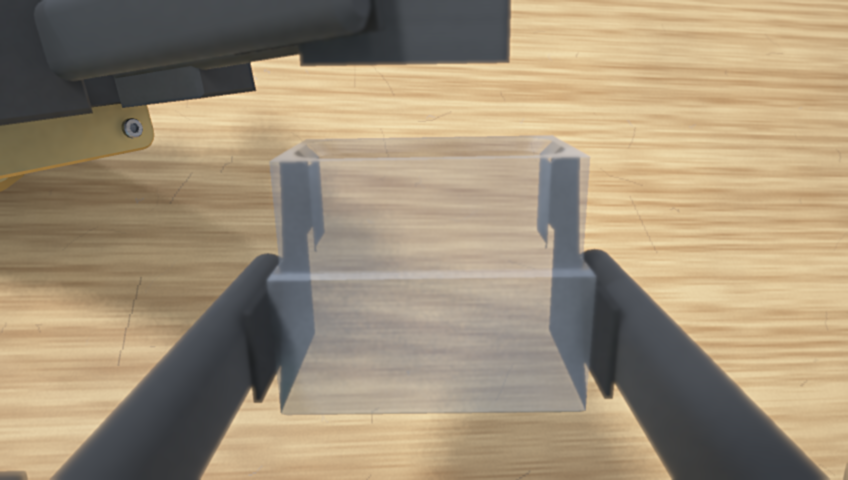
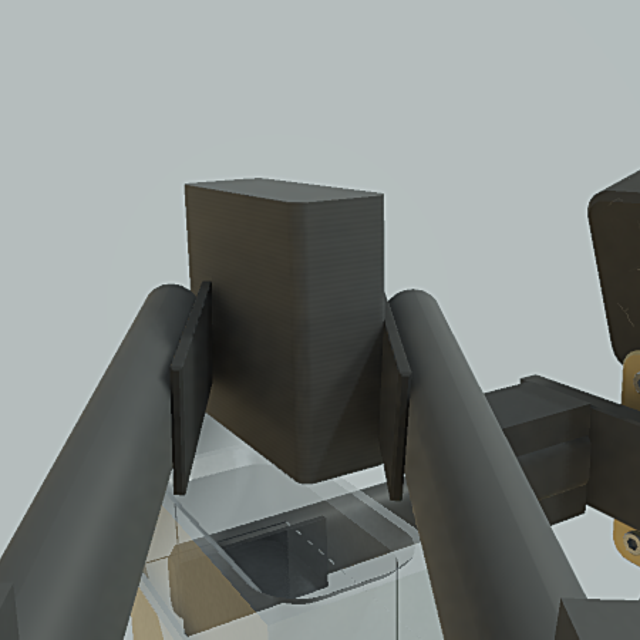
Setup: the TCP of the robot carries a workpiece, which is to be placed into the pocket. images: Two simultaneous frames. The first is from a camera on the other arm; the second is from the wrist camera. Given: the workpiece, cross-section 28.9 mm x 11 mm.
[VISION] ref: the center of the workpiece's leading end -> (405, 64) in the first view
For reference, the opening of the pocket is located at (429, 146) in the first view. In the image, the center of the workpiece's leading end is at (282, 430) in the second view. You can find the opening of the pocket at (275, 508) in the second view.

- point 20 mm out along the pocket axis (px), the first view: (427, 2)
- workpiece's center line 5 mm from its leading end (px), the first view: (404, 27)
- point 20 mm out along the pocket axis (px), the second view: (269, 357)
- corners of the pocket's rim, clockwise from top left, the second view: (163, 473), (270, 447), (413, 552), (281, 597)
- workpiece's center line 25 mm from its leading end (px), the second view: (275, 222)
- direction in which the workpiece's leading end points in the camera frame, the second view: [0.03, 0.97, 0.23]
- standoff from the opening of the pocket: 12 mm
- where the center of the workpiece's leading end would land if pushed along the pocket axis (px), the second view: (285, 519)
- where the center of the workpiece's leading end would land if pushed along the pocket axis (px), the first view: (407, 146)

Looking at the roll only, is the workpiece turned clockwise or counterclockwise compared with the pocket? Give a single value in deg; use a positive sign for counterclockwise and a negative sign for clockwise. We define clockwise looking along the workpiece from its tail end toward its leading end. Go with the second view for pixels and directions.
0

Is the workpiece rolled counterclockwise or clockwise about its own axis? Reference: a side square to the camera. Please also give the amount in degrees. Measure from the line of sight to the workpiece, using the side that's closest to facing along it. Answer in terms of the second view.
counterclockwise, 28°

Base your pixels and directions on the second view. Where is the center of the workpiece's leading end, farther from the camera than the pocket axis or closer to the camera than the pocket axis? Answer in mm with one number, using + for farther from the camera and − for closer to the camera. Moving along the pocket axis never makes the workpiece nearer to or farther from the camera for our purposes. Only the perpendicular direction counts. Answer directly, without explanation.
-3

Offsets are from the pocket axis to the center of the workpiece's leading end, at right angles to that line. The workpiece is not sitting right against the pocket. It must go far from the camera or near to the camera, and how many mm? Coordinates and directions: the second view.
Far from the camera, by 3 mm.

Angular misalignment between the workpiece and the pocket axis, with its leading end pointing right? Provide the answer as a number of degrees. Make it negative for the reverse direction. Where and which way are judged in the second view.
0

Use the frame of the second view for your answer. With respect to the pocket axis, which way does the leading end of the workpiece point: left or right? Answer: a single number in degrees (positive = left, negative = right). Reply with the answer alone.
0

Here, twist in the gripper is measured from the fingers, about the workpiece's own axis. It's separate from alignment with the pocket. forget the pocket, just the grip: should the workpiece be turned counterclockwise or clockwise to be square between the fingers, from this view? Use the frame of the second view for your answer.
clockwise
